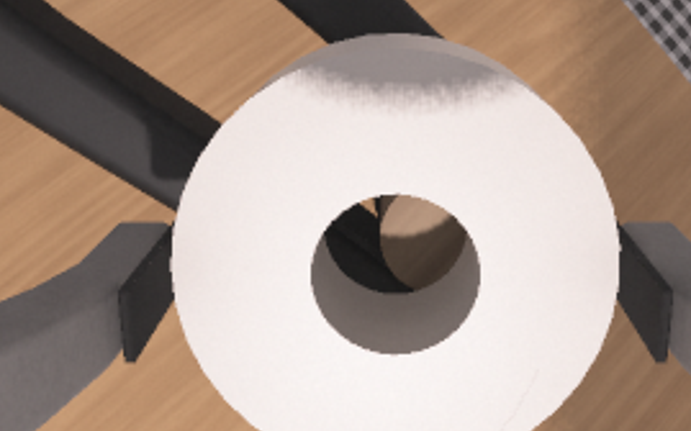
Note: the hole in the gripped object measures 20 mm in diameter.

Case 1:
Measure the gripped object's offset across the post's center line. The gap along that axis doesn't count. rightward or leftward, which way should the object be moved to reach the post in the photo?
rightward

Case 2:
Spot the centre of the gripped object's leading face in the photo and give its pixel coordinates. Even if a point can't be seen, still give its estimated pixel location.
[395, 226]

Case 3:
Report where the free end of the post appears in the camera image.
[440, 237]

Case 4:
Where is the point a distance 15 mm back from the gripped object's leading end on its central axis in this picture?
[395, 259]

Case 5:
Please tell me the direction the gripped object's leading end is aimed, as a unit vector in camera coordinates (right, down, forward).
[0.00, -0.23, 0.97]

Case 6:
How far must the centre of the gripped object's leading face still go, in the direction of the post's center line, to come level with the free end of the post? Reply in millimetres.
0.8 mm

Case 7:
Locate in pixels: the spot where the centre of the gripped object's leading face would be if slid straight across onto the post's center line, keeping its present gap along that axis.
[440, 239]

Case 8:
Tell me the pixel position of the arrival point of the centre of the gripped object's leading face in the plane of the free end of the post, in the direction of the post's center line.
[395, 224]
